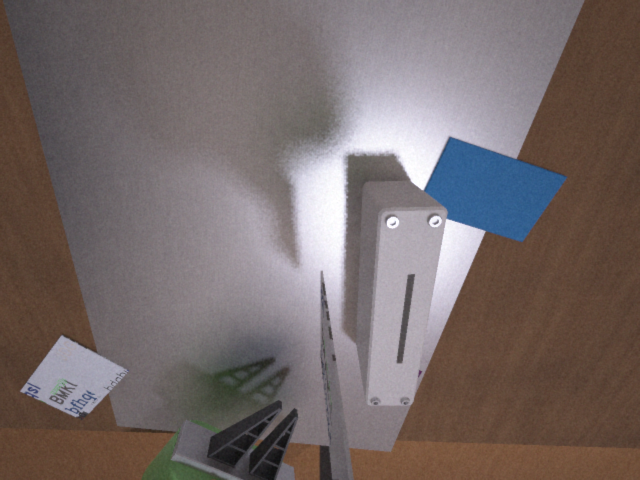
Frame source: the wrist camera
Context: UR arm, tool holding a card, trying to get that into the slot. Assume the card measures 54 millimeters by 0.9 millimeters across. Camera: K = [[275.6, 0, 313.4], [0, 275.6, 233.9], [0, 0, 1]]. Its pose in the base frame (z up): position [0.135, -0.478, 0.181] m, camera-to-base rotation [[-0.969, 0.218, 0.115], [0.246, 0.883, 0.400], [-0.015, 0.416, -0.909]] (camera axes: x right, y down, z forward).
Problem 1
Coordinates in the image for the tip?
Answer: (321, 318)

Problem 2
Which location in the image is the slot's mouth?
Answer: (404, 322)

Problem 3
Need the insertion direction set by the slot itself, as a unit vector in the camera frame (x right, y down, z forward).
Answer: [0.01, -0.42, 0.91]

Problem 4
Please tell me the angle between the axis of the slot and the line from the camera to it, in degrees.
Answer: 45

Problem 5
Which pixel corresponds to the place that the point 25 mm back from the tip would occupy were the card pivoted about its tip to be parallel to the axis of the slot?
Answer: (322, 366)

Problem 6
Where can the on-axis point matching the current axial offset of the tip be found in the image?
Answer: (410, 337)

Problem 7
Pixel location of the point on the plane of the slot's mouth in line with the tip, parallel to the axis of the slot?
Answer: (321, 304)

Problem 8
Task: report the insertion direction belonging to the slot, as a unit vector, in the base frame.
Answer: [0.00, 0.00, -1.00]

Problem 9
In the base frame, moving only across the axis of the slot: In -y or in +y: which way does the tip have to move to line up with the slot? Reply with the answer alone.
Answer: +y

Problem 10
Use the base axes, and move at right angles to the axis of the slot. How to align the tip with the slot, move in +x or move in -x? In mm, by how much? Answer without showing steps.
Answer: 37.4 mm -x

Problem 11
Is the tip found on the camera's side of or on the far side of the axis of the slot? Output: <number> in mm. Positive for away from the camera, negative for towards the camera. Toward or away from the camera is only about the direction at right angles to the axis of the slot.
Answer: -20.5

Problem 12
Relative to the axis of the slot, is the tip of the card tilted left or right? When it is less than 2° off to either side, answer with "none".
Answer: left

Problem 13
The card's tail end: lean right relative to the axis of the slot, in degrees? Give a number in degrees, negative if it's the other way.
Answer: 3

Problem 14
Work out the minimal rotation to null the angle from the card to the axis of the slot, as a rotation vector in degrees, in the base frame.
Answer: [6, 3, 0]

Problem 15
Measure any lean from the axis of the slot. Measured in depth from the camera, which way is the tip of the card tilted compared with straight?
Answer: Toward the camera

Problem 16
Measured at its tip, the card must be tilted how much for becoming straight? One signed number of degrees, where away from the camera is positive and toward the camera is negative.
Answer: +6°

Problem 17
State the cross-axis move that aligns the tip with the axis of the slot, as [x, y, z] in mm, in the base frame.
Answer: [-37.4, 20.7, 0.0]
